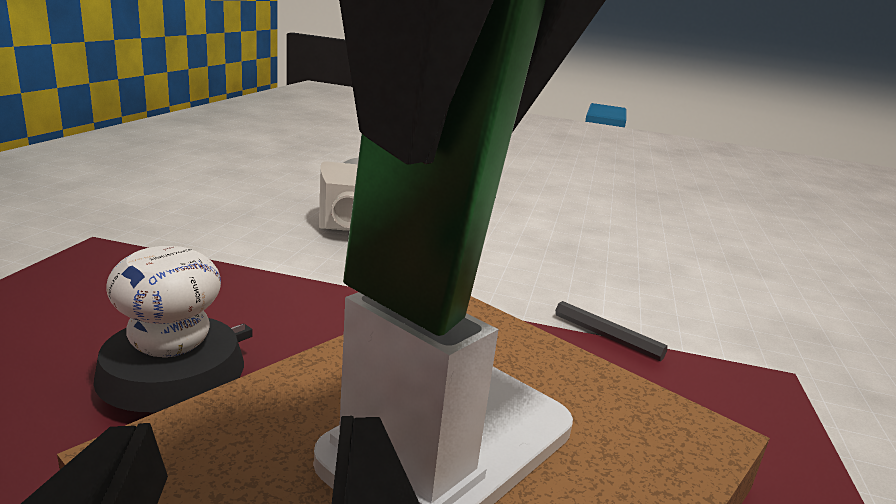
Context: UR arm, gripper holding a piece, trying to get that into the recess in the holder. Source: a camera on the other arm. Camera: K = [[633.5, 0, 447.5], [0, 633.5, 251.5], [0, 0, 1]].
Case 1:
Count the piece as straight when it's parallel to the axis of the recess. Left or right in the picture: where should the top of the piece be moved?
Left
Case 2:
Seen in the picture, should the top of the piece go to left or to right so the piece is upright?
left
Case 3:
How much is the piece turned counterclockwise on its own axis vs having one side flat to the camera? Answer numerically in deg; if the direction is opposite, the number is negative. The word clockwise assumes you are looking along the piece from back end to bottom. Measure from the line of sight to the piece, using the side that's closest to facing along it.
-30
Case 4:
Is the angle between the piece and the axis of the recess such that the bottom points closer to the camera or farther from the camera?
Farther
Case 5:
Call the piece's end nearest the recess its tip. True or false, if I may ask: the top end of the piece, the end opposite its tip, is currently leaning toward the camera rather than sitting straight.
True
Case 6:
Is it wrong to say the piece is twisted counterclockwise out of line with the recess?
No
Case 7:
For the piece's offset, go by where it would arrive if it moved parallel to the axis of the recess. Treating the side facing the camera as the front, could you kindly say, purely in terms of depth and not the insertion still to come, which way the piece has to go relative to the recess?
Toward the back
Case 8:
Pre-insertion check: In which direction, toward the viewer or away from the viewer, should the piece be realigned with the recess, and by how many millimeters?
Away from the viewer, 4.8 mm
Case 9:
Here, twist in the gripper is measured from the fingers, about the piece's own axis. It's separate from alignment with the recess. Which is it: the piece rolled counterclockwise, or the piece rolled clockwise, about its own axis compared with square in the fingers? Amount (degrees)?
10° counterclockwise
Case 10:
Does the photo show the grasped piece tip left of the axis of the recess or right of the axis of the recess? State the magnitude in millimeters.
4.8 mm left
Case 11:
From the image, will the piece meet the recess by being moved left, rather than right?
No
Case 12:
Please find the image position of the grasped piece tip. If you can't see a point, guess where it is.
x=403, y=300
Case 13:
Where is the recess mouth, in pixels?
x=420, y=312
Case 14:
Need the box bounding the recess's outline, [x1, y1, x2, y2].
[357, 283, 486, 348]
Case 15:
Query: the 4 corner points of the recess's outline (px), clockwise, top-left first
x=357, y=297, x=396, y=283, x=486, y=328, x=448, y=348
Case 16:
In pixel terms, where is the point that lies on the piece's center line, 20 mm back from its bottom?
x=415, y=235
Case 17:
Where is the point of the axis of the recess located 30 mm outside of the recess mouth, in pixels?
x=430, y=210
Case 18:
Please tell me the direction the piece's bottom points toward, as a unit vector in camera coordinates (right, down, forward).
[-0.19, 0.84, 0.51]
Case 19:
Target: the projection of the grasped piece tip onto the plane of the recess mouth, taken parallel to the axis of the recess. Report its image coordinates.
x=401, y=319
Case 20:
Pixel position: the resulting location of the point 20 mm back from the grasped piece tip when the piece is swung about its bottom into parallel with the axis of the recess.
x=409, y=230
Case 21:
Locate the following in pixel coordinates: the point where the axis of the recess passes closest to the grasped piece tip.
x=422, y=293
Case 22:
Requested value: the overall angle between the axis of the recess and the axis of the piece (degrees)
9
